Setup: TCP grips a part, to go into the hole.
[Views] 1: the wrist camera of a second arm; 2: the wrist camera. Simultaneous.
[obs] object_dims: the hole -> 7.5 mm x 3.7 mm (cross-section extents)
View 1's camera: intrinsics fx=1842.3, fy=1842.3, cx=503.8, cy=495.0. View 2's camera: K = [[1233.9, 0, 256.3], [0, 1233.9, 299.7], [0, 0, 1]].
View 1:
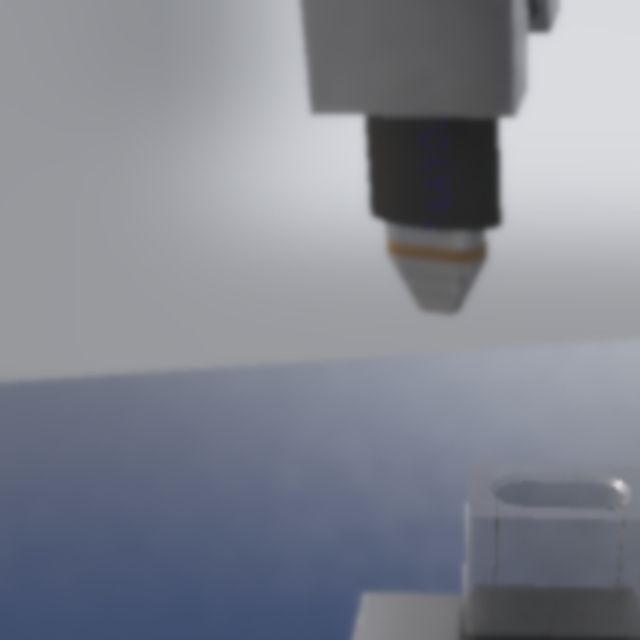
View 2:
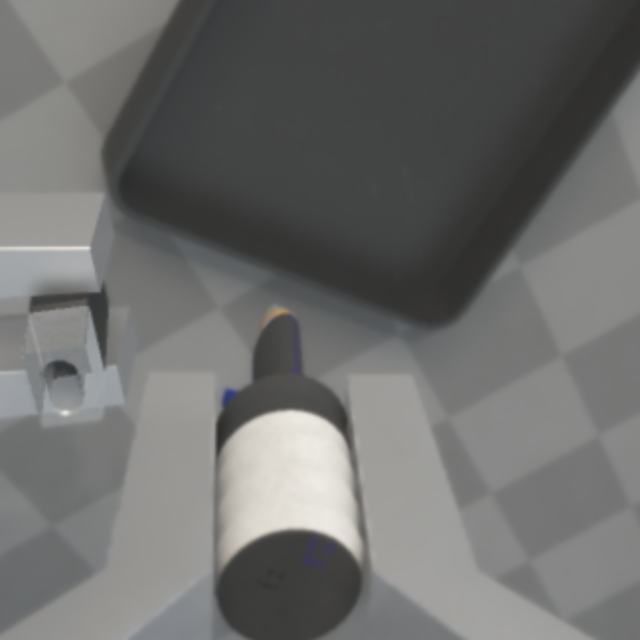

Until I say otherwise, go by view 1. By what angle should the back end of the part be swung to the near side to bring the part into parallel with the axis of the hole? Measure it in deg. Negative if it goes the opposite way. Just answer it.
-2.5
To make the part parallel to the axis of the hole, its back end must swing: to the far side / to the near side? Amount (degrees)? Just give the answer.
far side, 2.5°
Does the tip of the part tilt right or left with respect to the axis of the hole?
right
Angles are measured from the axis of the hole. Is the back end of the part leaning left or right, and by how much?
Left, 3.1°
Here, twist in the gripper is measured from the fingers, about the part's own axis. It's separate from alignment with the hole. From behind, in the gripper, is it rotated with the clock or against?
with
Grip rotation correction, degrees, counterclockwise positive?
+14.0°
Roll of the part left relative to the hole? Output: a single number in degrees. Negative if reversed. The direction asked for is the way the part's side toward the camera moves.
22.1
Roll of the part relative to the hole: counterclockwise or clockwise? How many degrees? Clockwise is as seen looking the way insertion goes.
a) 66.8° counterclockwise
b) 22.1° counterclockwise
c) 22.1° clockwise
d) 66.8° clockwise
c
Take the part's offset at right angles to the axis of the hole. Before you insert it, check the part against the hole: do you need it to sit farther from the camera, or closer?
Closer
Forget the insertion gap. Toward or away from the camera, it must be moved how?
Toward the camera
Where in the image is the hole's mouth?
(561, 490)
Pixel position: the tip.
(439, 309)
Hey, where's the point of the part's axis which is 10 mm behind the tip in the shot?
(433, 171)
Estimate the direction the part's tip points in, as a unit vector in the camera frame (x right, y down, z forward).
[0.02, 0.87, 0.48]
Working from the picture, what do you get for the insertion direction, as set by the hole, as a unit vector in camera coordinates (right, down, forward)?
[-0.03, 0.89, 0.45]
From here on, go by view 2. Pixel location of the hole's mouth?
(63, 387)
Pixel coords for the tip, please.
(273, 315)
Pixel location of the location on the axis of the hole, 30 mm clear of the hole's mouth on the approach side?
(43, 592)
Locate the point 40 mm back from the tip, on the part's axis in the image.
(288, 586)
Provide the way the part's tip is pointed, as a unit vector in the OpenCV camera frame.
[-0.02, -0.54, 0.84]
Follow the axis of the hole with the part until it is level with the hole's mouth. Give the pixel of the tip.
(272, 306)
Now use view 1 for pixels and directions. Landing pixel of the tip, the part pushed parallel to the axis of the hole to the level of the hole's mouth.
(439, 331)
